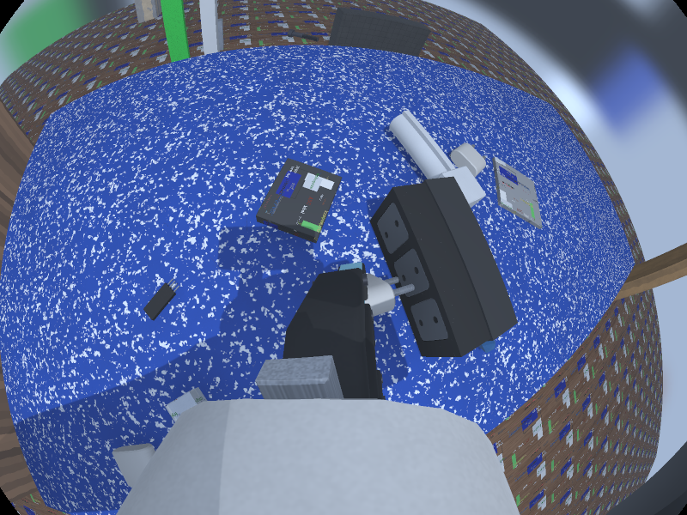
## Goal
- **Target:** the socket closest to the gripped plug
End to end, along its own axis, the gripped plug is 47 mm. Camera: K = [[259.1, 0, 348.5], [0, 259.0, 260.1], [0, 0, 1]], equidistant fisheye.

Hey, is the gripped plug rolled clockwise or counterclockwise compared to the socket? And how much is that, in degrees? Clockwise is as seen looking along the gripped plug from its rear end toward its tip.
Clockwise, 30°
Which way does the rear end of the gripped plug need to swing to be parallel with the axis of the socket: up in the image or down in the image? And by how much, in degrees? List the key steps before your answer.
Tip at (405, 283)
20 mm back along its center line: (378, 291)
If it were straight, that would be at (379, 292)
The difference has a component of 0.9 px up in the image
At about 1.56 px/mm, that's 0.9 / 1.56 = 0.6 mm
Its rear end leans asin(0.6 / 20) = 2° that way, so its tip points down in the image
=> Down, 2°
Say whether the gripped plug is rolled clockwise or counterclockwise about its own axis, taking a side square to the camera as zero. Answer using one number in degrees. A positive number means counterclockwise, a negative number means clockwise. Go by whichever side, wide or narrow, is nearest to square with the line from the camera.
-24
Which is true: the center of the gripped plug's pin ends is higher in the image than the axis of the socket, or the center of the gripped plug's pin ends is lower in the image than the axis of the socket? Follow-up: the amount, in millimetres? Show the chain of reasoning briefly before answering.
Tip at (405, 283), socket at (409, 274)
Gap along the axis ≈ 4.3 mm
Pushed straight in, it lands at (410, 281)
Its miss has a component of 6.5 px down in the image
Scale that way ≈ 1.48 px/mm
Offset = 6.5 / 1.48 = 4.4 mm
=> Lower, 4.4 mm
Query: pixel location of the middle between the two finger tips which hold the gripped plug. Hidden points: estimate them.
(356, 294)
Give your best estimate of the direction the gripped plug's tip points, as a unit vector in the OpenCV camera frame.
[0.92, -0.23, 0.31]
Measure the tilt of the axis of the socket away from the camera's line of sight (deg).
59°
